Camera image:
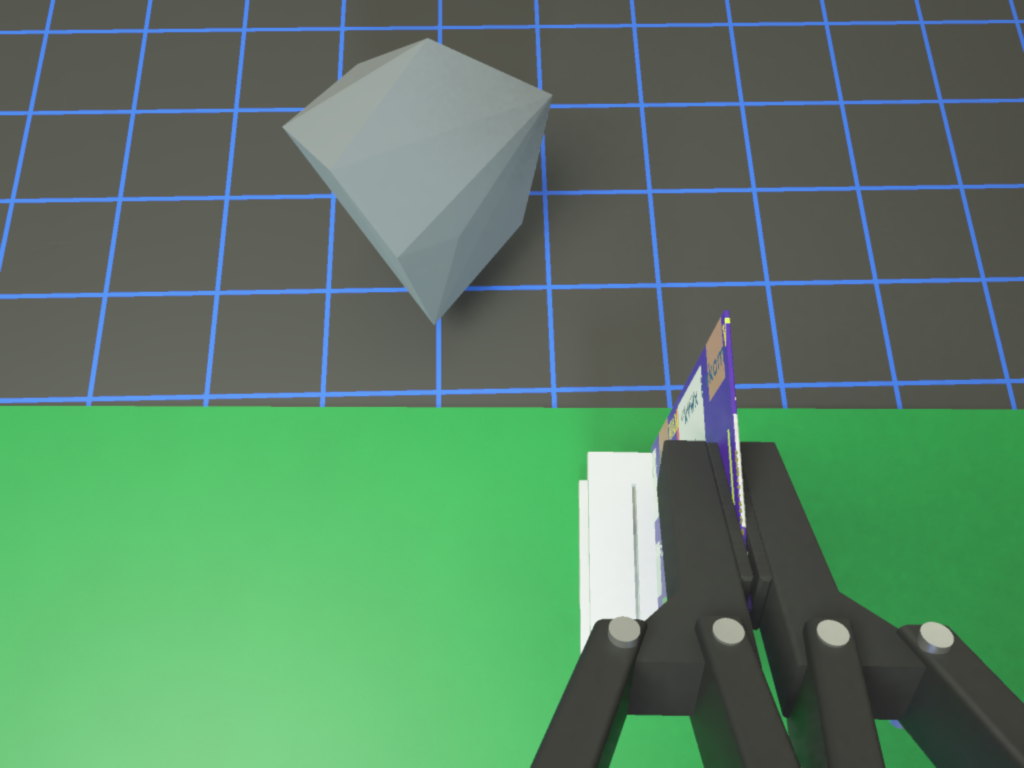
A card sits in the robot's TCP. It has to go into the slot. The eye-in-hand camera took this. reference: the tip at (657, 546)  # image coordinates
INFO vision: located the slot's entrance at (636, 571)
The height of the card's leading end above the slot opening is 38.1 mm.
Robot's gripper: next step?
It's lined up and straight, so guide it straight in.
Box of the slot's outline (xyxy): [631, 486, 642, 663]
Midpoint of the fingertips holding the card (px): (714, 466)
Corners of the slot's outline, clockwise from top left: (631, 486), (636, 486), (642, 663), (637, 663)
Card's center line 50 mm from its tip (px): (695, 500)
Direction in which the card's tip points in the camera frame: [-0.02, 0.37, 0.93]
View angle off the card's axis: 15 degrees
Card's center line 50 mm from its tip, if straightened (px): (695, 500)
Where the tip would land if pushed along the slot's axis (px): (636, 571)
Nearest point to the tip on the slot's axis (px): (657, 547)
